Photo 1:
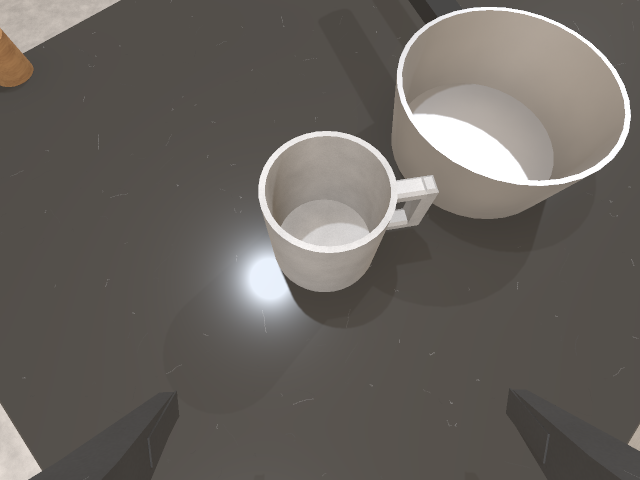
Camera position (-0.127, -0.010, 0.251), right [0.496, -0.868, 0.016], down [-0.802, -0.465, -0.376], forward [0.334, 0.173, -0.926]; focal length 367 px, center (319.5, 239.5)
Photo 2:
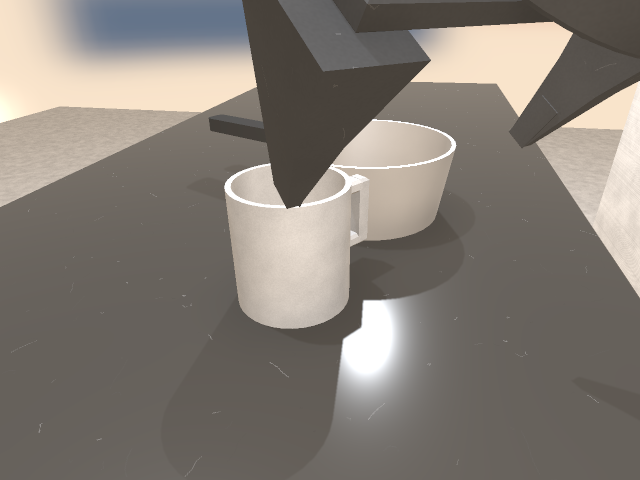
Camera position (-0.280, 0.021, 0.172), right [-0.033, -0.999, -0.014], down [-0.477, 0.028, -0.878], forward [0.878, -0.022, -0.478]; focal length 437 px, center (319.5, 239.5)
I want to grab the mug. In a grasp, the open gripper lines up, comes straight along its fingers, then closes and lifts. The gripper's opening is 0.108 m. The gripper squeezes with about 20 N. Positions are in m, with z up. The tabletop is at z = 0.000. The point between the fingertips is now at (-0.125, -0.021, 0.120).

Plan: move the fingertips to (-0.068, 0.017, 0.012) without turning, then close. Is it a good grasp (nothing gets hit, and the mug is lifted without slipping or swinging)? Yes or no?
No

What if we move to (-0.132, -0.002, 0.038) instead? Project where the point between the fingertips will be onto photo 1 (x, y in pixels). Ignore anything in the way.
(295, 391)

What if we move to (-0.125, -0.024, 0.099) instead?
(345, 403)
